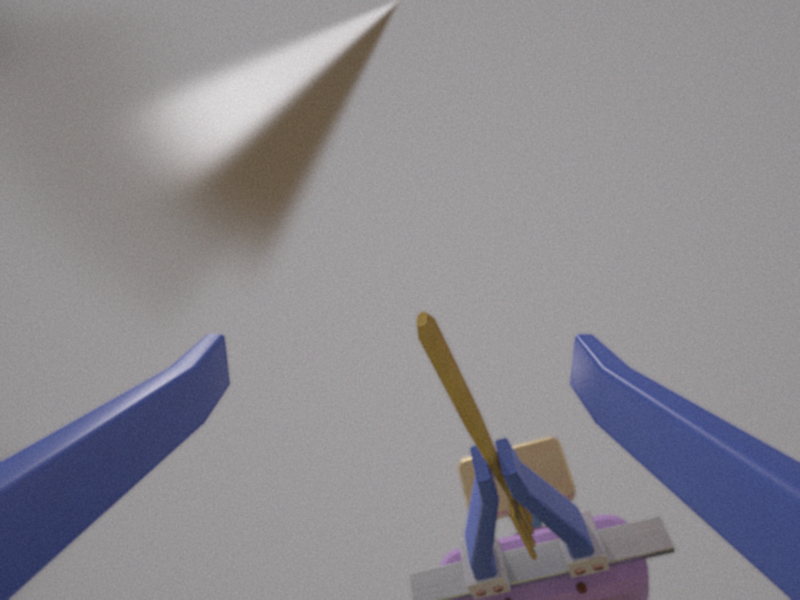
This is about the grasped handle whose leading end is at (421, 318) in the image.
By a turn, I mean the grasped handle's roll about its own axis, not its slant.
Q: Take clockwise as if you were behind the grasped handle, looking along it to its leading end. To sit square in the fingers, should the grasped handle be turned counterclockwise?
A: no
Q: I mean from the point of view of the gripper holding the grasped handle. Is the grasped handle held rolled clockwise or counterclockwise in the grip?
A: counterclockwise
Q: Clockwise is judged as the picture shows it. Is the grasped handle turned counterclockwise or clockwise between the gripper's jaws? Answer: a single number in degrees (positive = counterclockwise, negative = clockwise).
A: -9.7
